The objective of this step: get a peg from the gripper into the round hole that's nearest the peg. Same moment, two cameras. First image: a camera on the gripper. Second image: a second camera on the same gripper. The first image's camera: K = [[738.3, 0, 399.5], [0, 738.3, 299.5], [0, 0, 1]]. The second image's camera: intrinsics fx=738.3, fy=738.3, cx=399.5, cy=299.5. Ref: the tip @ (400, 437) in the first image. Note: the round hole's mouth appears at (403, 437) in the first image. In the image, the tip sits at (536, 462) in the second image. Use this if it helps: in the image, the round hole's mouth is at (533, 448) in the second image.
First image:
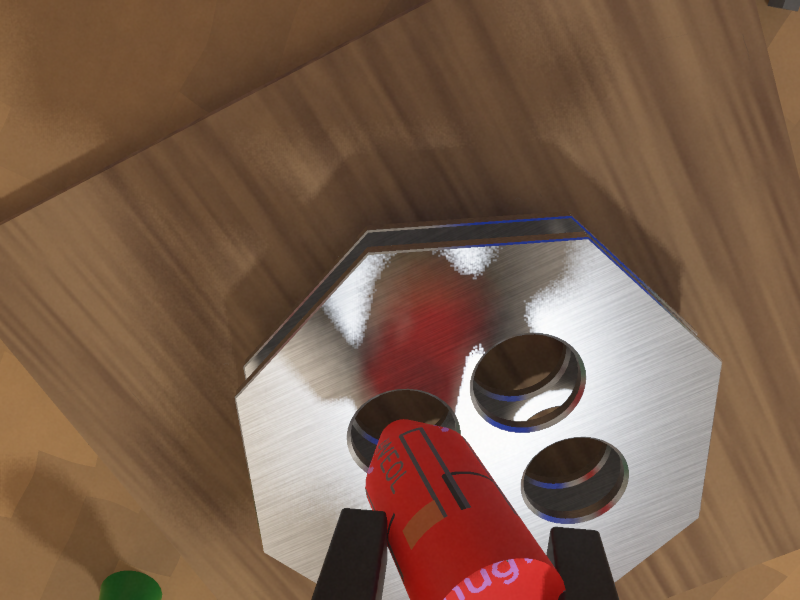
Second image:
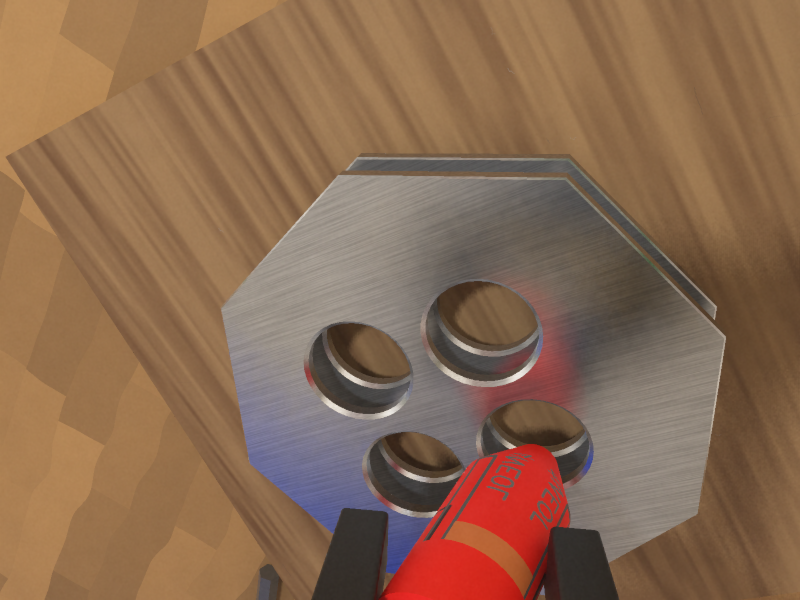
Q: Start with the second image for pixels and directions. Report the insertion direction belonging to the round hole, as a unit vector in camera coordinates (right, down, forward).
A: [0.23, -0.44, 0.87]

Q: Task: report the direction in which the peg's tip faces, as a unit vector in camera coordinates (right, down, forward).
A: [0.47, -0.42, 0.77]

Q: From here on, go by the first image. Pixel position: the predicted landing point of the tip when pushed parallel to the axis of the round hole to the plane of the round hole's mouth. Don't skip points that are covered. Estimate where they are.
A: (399, 431)

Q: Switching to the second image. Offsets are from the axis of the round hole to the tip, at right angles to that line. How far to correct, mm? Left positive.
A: 1.1 mm

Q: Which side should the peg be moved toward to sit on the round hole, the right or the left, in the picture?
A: left

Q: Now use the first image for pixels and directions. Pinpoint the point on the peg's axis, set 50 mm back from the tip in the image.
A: (483, 589)

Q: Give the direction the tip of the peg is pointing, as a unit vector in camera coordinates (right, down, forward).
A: [-0.30, -0.39, 0.87]

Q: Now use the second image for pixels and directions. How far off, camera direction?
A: 1.9 mm too far from the camera.

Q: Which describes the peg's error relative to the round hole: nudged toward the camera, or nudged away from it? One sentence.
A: It's nudged away from the camera.

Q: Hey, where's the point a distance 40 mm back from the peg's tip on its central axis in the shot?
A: (469, 581)

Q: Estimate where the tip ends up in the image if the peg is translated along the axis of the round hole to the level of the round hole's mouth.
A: (537, 455)

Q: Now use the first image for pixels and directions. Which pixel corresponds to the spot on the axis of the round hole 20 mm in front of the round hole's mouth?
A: (408, 491)

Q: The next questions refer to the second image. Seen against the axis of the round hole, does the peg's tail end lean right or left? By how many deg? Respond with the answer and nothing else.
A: left, 15°

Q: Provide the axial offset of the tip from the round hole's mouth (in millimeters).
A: 2.7 mm

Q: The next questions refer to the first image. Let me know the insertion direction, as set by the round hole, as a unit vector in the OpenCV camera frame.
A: [-0.05, -0.43, 0.90]

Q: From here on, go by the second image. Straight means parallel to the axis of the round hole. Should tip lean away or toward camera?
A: away

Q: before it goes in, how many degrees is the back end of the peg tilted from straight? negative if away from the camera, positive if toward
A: -2°

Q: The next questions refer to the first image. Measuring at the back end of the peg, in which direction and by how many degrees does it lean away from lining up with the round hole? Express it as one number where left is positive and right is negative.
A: -15°

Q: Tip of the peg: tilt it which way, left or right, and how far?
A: 15° to the right
